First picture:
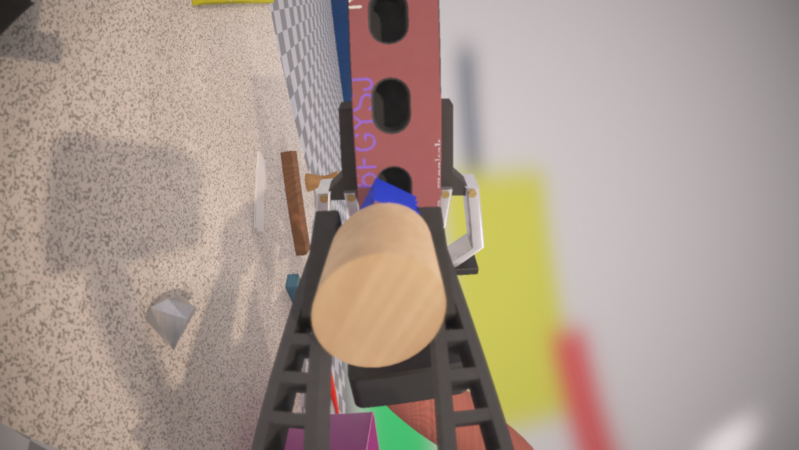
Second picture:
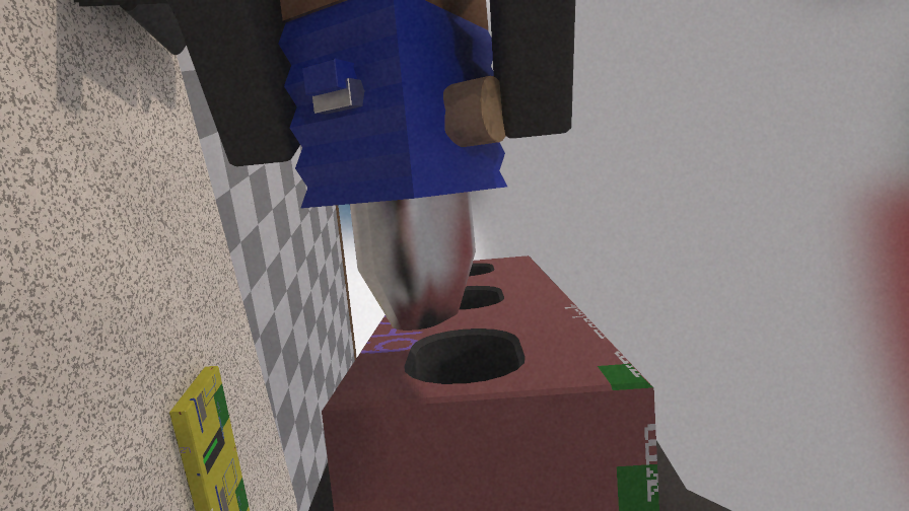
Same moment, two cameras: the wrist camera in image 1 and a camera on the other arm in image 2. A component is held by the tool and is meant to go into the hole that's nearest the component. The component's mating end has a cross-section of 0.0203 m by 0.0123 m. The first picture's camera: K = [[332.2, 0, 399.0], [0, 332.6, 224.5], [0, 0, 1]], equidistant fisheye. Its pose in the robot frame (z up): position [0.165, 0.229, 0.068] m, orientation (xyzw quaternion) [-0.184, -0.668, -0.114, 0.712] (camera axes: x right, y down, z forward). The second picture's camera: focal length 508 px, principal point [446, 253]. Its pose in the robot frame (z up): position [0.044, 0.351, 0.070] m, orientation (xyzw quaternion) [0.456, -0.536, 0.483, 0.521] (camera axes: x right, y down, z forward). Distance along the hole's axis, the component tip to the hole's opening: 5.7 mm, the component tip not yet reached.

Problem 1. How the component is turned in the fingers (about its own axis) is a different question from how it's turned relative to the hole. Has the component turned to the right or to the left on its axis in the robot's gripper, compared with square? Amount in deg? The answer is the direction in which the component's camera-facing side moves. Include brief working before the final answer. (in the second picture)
Across its tip, its midline runs from [406, 317] to [446, 319]
Square in the fingers, that would run from [401, 320] to [450, 316]
So it's rolled about 28° to the left
Answer: 28° left

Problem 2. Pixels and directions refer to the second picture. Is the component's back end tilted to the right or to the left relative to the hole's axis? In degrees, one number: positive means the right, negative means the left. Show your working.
Tip at [426, 318]
30 mm back along its center line: [403, 105]
If it were straight, that would be at [405, 106]
The difference has a component of 1.3 px to the left
At about 7.31 px/mm, that's 1.3 / 7.31 = 0.2 mm
Its back end leans asin(0.2 / 30) = 0° that way
Answer: 0

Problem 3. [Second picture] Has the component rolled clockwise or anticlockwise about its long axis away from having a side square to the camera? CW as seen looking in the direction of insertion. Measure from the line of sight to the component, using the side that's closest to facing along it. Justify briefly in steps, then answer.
Across its tip, its midline runs from [406, 317] to [446, 319]
Square to the camera, that would run from [401, 321] to [450, 315]
So it's rolled about 35° clockwise
Answer: Clockwise

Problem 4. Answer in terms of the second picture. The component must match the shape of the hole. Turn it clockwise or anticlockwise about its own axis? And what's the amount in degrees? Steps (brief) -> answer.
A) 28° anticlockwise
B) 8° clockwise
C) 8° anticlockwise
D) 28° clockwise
Across its tip, its midline runs from [406, 317] to [446, 319]
Matched to the hole, that would run from [401, 320] to [450, 316]
So it's rolled about 28° clockwise
Answer: A

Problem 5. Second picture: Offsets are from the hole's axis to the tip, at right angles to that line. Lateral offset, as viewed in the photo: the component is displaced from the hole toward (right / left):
Left

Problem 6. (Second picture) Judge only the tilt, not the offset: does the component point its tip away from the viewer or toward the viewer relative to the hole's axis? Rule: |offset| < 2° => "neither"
neither

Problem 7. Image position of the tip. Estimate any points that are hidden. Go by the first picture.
[382, 199]

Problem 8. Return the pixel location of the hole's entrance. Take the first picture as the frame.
[394, 192]

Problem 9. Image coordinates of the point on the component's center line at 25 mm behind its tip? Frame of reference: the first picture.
[381, 222]

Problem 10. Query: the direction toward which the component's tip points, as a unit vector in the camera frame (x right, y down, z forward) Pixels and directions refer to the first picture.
[-0.03, -0.42, 0.91]

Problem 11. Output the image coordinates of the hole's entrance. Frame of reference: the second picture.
[464, 351]

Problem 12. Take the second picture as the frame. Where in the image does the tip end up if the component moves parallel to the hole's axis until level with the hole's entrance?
[429, 356]

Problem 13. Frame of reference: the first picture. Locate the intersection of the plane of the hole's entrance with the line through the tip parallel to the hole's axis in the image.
[383, 194]

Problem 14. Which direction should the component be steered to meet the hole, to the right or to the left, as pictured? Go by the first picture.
It should be steered to the right.

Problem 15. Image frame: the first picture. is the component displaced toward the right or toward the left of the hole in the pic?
toward the left
